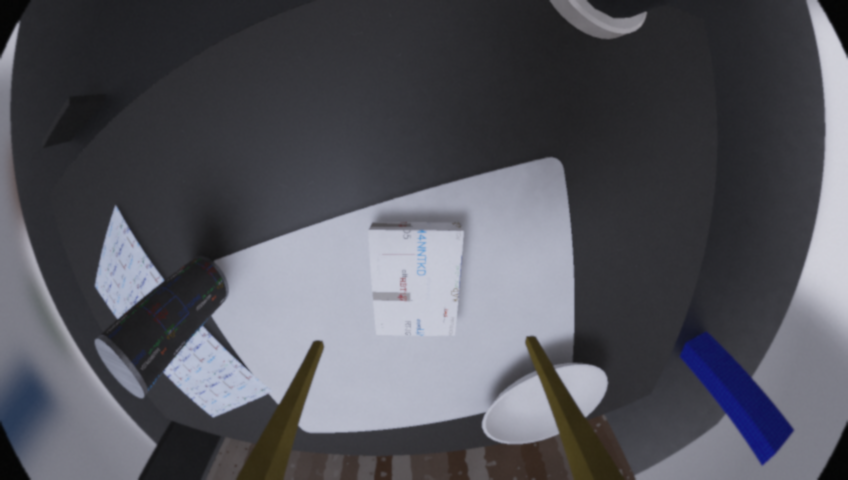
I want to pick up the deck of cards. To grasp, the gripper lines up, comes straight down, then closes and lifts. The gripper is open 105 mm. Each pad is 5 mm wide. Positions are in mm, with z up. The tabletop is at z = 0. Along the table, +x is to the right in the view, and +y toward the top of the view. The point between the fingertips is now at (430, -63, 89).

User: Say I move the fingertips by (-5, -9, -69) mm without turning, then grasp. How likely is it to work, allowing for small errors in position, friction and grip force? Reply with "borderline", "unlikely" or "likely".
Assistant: unlikely
